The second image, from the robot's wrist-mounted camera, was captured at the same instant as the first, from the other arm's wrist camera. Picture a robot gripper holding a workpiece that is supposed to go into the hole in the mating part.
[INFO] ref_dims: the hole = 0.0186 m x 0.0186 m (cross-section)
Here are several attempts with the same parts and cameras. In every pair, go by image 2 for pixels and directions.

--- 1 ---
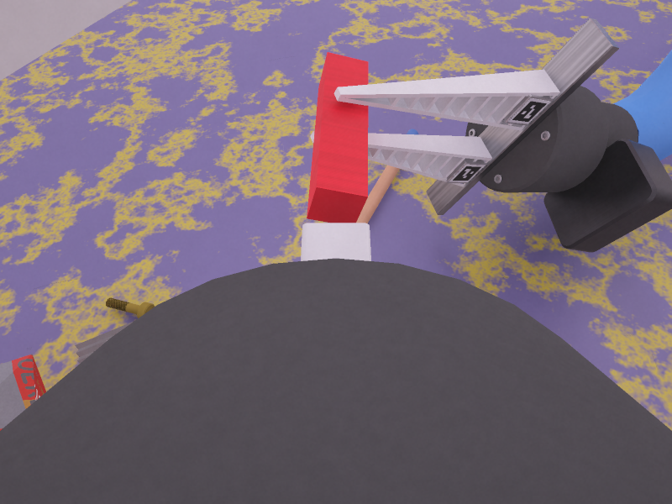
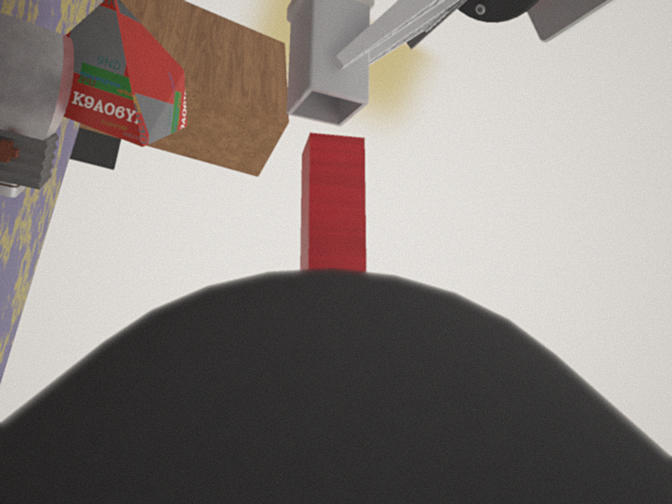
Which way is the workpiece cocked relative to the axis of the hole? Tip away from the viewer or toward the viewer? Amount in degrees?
away, 2°
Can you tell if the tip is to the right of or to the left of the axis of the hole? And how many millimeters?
right, 2.2 mm
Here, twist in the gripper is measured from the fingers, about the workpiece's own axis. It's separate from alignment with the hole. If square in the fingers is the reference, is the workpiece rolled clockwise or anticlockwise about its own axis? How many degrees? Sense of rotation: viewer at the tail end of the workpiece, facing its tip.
clockwise, 12°

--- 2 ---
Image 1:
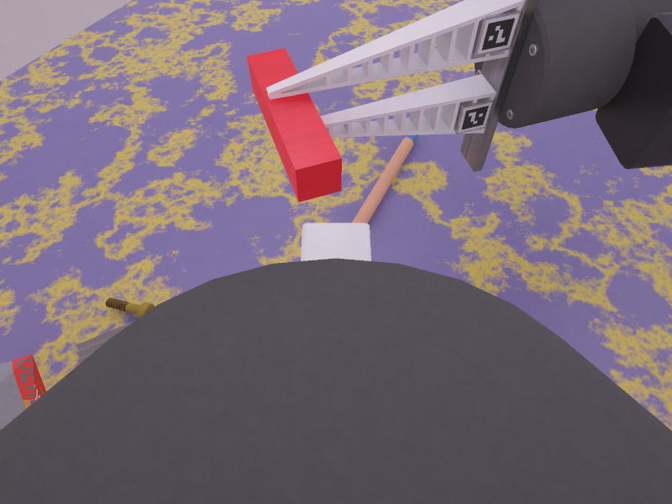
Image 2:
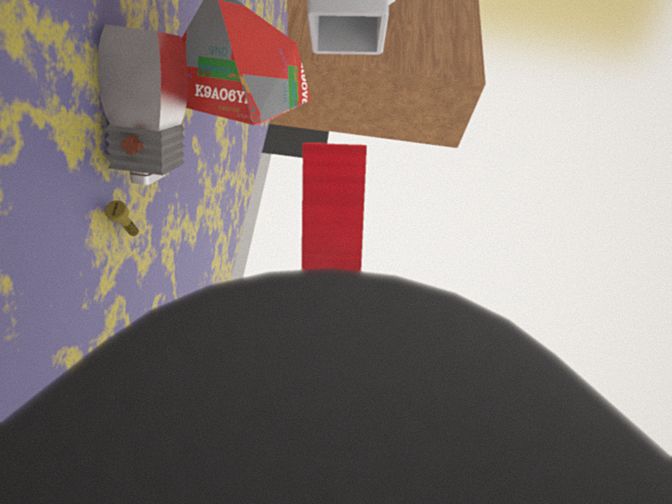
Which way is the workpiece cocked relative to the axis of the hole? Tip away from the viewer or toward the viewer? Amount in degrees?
toward, 20°
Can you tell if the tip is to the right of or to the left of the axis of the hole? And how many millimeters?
left, 2.7 mm
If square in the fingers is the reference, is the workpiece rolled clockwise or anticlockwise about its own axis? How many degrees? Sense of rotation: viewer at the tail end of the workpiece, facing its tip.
anticlockwise, 2°

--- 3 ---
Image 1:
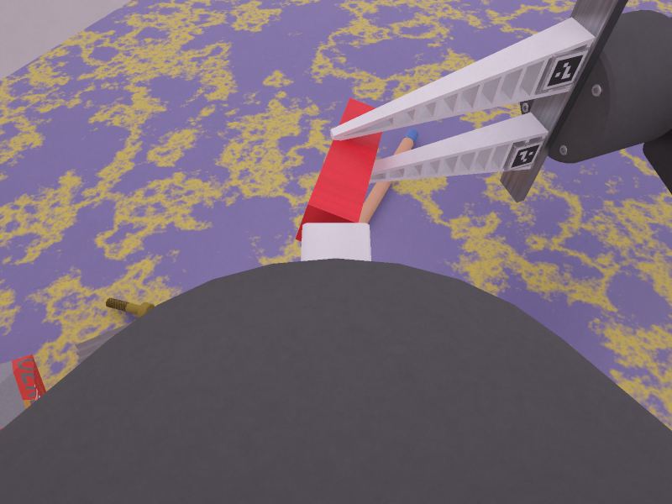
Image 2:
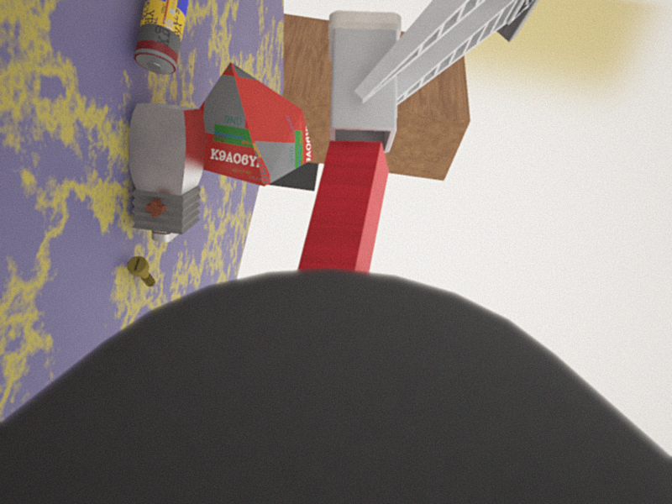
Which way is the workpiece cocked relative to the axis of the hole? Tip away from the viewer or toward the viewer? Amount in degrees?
away, 13°
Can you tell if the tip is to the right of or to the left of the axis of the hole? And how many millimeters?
left, 0.3 mm
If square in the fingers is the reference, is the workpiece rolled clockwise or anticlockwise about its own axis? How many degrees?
anticlockwise, 15°

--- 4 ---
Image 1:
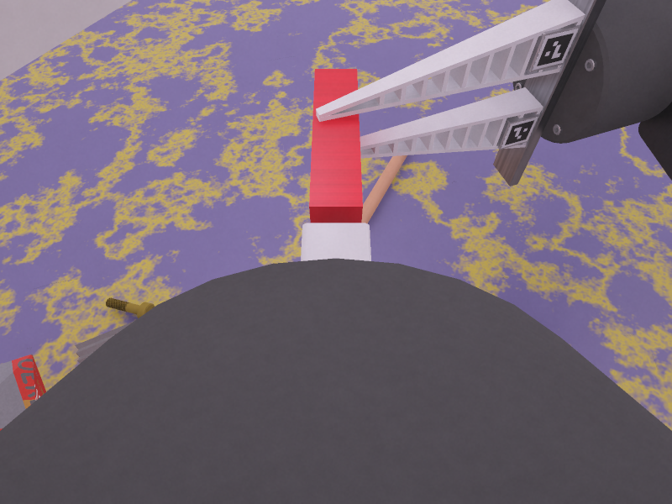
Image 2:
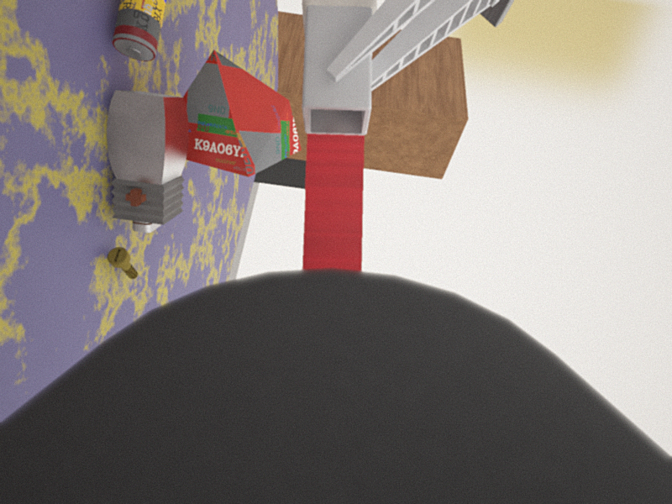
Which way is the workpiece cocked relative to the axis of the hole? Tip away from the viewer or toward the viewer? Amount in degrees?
0°
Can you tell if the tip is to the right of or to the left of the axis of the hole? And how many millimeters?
0.0 mm
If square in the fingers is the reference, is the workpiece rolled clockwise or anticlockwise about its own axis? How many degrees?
0°
